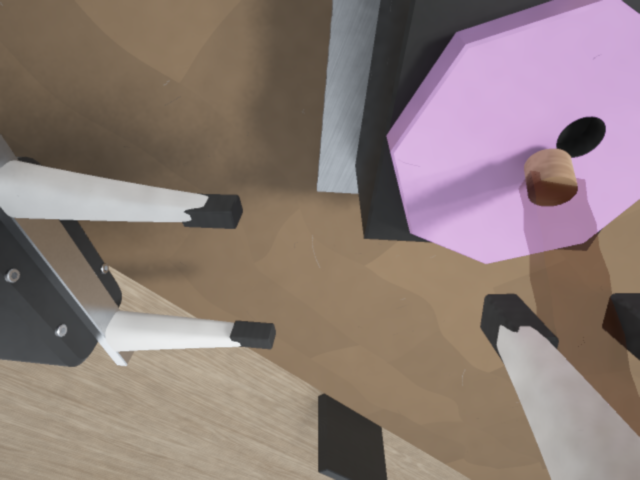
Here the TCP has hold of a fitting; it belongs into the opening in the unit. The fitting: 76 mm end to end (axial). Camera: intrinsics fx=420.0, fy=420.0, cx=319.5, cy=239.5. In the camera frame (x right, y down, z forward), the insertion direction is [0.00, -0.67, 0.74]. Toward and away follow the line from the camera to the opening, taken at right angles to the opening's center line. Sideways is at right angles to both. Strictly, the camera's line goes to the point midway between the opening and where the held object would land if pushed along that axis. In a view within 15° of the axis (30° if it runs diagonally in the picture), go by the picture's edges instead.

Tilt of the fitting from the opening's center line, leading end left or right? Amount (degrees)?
16° right
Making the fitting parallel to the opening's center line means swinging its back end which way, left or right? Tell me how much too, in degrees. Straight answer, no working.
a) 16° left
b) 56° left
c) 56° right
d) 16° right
d
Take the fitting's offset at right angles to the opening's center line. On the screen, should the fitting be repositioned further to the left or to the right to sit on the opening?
It should be repositioned further to the right.
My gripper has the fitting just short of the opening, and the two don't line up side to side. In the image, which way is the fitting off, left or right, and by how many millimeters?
Left, 10.5 mm
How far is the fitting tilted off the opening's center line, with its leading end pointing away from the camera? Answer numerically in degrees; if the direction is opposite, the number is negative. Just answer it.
-1
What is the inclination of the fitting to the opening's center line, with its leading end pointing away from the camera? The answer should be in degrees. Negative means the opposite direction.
-1
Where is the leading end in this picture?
[547, 163]
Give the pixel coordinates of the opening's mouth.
[580, 137]
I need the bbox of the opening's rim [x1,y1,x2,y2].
[557, 117, 604, 157]
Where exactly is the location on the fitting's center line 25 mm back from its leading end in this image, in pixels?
[560, 232]
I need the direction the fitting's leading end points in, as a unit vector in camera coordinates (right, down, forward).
[0.17, -0.81, 0.56]
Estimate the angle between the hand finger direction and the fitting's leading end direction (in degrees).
36
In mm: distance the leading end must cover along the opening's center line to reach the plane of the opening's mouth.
2.0 mm
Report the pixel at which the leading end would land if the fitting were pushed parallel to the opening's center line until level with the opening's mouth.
[544, 160]
